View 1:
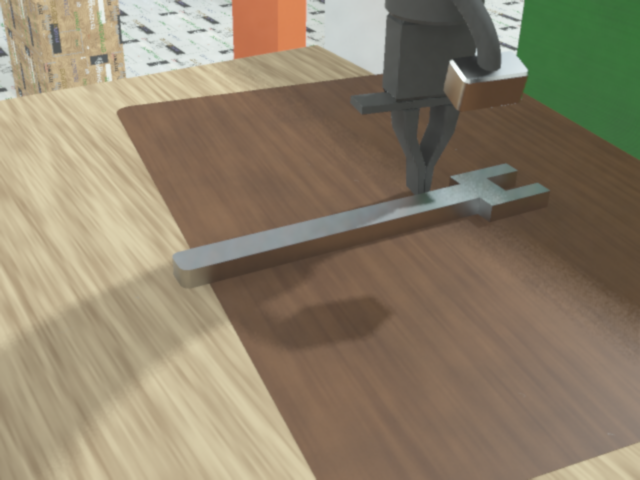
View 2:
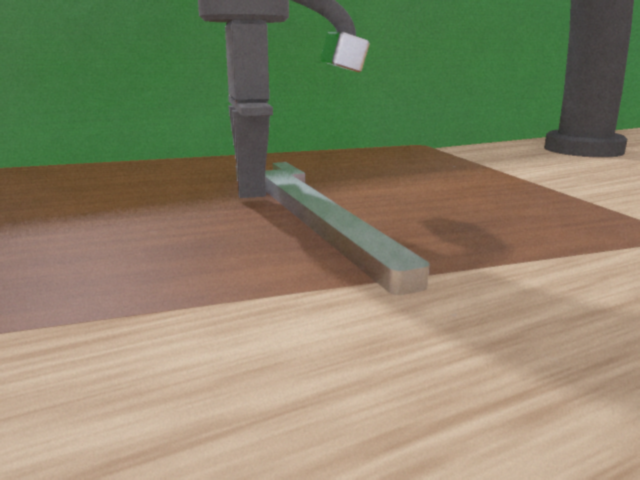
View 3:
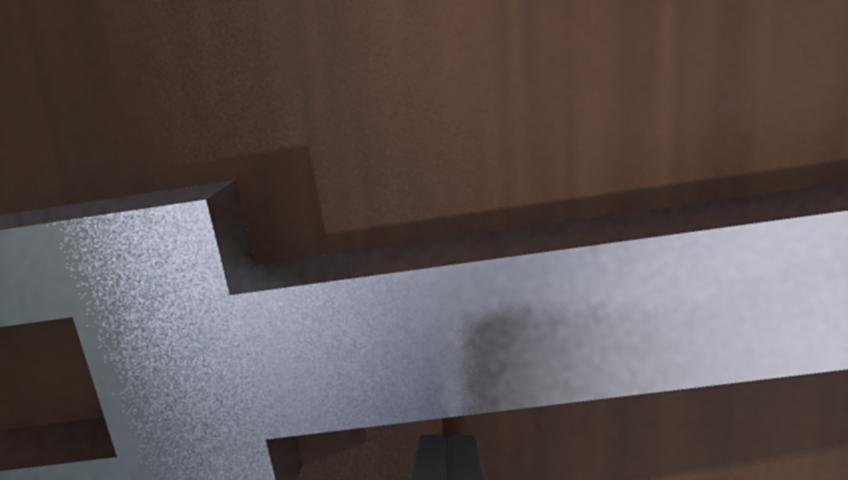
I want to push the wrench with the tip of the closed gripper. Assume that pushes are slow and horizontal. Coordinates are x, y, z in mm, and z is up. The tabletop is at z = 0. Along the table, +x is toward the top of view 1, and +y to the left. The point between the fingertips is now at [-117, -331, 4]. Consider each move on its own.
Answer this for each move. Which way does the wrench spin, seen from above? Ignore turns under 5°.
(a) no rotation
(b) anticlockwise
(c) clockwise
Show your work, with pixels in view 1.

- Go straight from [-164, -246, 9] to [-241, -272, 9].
Center of mass: [384, 220]
Path: [301, 214] to [341, 278]
Looking along the push, its line passes 53 mm right of the center of mass.
Pushing on the right turns it counterclockwise.
Answer: b

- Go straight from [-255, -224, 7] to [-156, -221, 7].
Center of mass: [384, 220]
Path: [259, 291] to [264, 211]
Looking along the push, its line passes 82 mm left of the center of mass.
Pushing on the left turns it clockwise.
Answer: c

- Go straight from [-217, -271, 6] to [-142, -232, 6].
Center of mass: [384, 220]
Path: [339, 259] to [281, 202]
Looking along the push, its line passes 52 mm left of the center of mass.
Pushing on the left turns it clockwise.
Answer: c

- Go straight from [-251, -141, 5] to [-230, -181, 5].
Center of mass: [384, 220]
Path: [120, 288] to [191, 270]
The line of the push goes through the center of mass.
That leaves almost no lever to turn it.
Answer: a

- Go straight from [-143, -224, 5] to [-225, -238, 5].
Center of mass: [384, 220]
Path: [269, 204] to [285, 267]
Looking along the push, its line passes 75 mm right of the center of mass.
Pushing on the right turns it counterclockwise.
Answer: b
